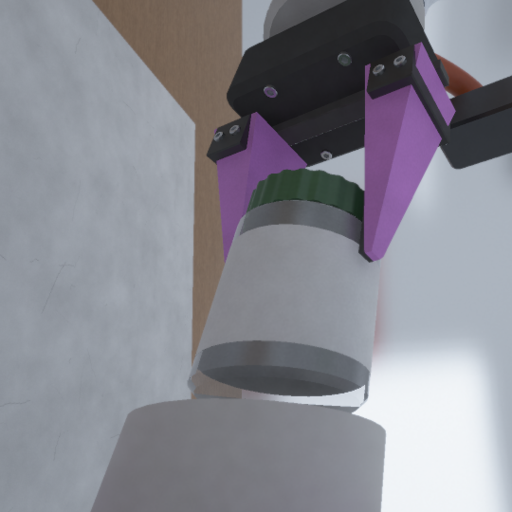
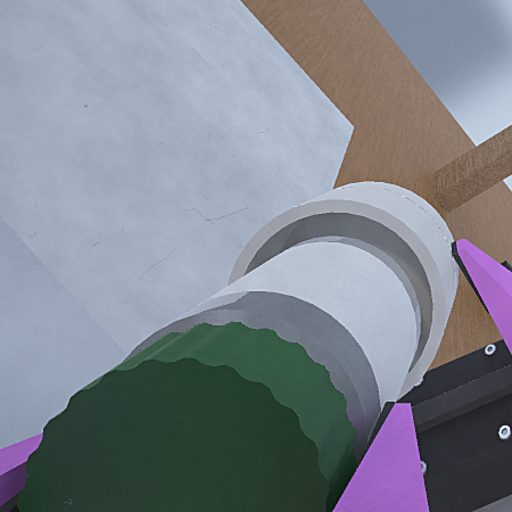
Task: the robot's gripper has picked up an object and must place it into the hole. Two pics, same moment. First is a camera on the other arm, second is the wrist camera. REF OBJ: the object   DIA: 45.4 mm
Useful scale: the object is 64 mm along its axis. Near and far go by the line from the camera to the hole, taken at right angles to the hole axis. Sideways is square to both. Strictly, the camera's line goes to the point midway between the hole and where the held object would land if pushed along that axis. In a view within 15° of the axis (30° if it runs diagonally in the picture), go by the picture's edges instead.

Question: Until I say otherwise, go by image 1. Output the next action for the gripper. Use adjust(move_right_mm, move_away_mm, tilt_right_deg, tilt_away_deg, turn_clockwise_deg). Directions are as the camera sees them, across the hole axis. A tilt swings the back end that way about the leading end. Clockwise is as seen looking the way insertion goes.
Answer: adjust(-1.9, 1.8, 0, 0, 0)
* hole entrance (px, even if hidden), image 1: x=267, y=431
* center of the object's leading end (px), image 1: x=281, y=401
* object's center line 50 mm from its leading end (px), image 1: x=311, y=247
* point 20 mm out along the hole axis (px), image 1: x=282, y=357
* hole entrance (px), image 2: x=335, y=309
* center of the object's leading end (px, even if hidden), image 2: x=335, y=320
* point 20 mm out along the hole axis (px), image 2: x=306, y=342
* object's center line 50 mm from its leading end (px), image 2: x=231, y=444
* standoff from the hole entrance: 7.3 mm
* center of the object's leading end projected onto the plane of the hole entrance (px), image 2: x=344, y=309
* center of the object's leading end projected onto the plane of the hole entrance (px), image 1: x=275, y=430
